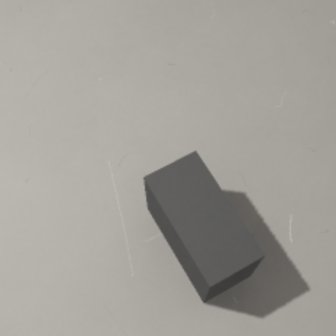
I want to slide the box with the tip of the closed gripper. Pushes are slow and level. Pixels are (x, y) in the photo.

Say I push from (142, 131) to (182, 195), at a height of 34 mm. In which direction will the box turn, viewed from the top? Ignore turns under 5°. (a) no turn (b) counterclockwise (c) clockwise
a

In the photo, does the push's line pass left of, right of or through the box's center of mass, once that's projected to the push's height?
Through it

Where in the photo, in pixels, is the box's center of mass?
(199, 229)

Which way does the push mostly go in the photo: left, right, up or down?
down
